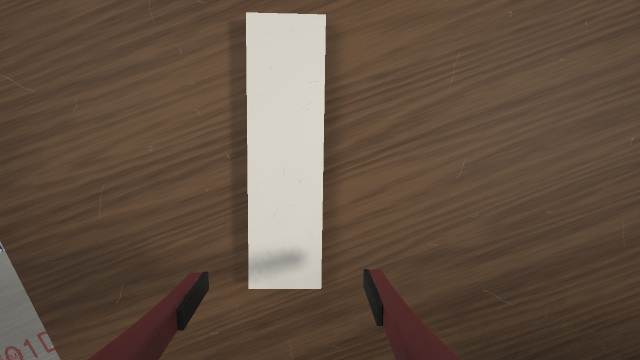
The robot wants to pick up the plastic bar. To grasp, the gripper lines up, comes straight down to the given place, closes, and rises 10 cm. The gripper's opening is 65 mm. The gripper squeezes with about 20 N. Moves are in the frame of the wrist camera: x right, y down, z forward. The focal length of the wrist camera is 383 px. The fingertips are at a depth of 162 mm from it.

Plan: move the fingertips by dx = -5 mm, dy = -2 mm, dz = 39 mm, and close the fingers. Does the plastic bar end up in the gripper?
No.
